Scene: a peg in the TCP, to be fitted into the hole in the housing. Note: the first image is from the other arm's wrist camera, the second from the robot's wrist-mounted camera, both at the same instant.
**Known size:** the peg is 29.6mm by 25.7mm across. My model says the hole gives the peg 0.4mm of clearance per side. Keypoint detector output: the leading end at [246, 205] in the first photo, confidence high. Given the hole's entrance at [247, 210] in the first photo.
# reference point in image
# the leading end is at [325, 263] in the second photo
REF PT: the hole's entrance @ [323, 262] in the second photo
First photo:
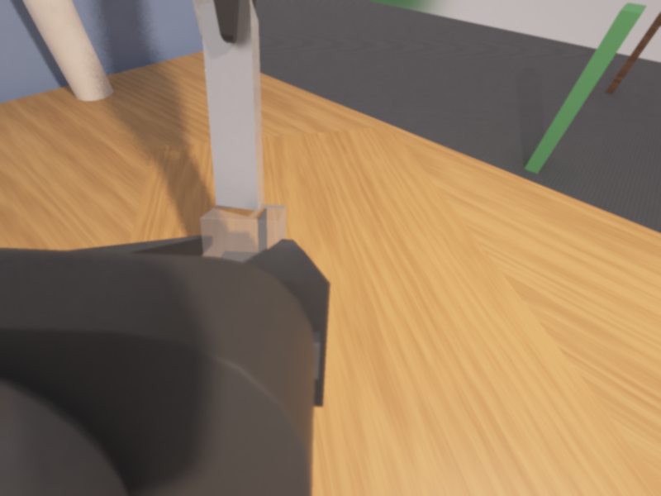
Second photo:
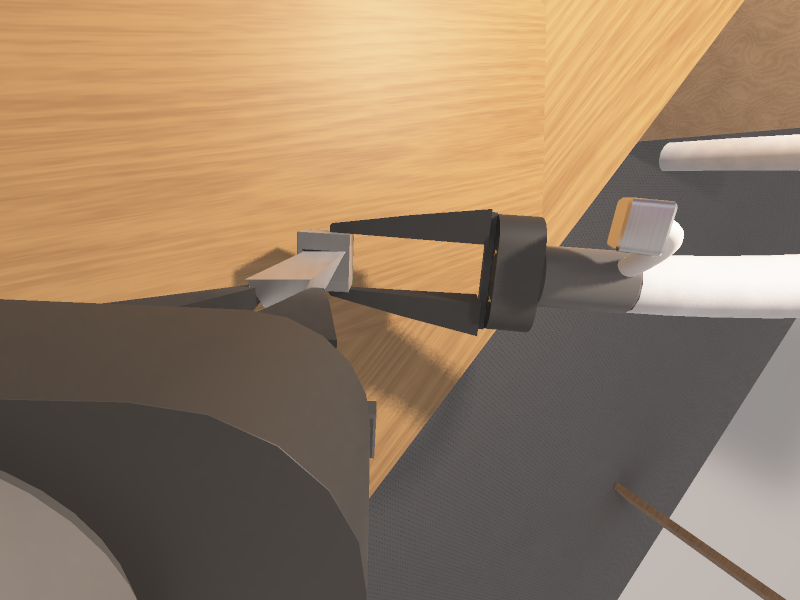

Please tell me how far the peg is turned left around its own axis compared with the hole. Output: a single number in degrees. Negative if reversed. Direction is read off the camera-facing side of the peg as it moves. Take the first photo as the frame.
-3.6

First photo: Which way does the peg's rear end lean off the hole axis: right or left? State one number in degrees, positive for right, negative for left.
-0.5

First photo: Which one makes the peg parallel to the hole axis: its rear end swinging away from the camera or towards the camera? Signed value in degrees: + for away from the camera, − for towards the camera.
-3.7

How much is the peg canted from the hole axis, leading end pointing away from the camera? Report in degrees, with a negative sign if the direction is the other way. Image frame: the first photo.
-3.7

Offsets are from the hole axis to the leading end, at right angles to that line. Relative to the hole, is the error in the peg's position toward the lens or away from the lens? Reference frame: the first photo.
Toward the lens

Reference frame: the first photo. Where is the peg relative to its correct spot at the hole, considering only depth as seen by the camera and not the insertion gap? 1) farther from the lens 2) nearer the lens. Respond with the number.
2
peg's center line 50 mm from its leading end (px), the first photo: [241, 112]
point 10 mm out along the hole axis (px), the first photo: [246, 194]
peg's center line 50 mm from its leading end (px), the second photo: [306, 277]
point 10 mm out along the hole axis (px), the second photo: [320, 264]
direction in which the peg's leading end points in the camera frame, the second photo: [0.02, -0.26, 0.97]
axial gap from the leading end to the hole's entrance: 3.7 mm
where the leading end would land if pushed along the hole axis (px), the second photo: [326, 262]
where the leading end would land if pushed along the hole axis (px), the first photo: [246, 211]
